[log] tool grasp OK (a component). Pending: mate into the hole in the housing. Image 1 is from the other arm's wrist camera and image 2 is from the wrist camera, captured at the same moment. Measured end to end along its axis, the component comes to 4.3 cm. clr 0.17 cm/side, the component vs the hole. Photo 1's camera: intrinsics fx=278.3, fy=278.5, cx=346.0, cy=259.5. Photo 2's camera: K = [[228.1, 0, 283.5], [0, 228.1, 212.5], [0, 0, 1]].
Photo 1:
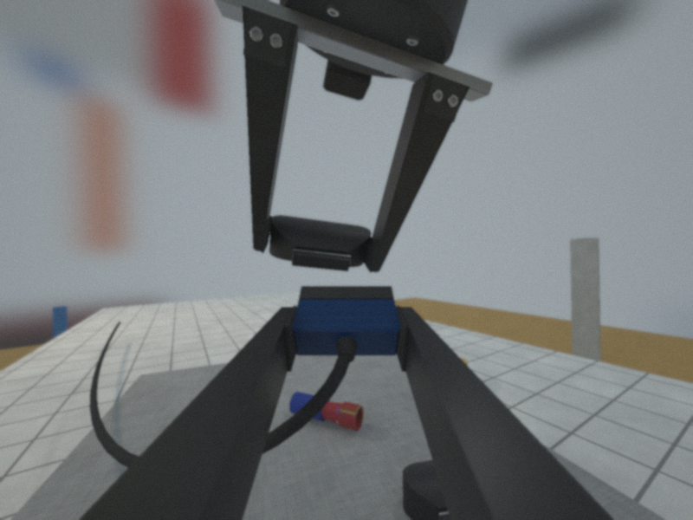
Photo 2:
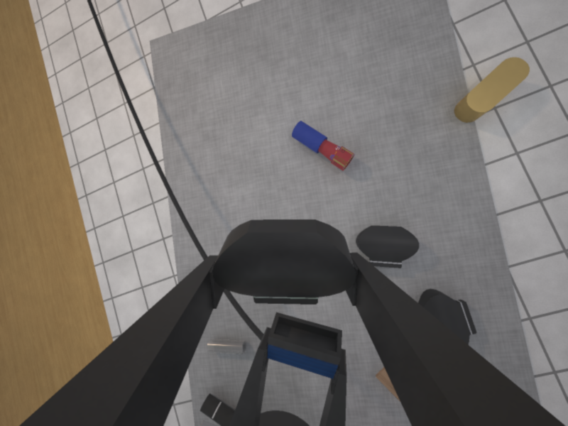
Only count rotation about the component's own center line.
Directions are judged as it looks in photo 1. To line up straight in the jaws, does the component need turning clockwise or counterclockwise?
clockwise
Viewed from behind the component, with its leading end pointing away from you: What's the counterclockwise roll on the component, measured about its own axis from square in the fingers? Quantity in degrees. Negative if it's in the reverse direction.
-4.0
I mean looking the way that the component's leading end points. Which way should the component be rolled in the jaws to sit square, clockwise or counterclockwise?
counterclockwise
